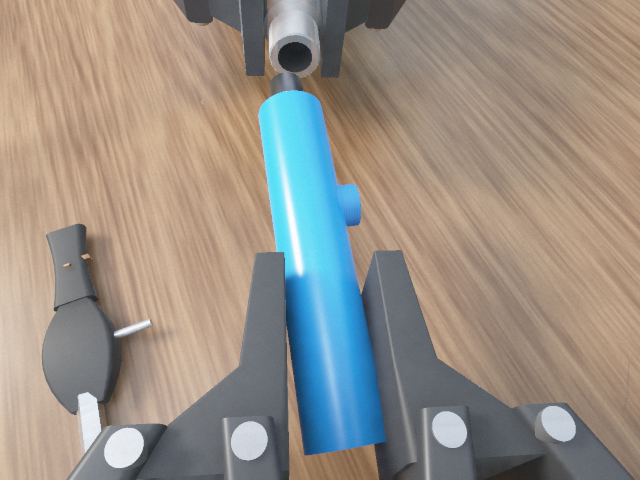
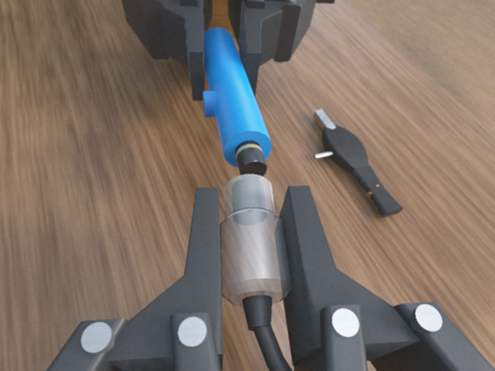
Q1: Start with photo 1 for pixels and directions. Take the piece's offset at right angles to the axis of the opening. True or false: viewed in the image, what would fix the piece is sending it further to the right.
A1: True

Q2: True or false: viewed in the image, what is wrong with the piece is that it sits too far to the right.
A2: False

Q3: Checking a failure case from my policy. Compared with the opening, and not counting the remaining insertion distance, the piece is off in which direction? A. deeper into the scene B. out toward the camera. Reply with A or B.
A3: A

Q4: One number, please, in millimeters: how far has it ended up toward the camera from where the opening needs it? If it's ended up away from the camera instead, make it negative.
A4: -2 mm

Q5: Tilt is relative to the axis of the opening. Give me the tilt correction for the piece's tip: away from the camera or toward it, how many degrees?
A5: Away from the camera, 8°

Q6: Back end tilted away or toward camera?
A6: away

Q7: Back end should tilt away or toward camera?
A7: toward

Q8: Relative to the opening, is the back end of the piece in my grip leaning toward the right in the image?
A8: Yes

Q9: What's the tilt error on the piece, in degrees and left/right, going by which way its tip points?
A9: 6° left
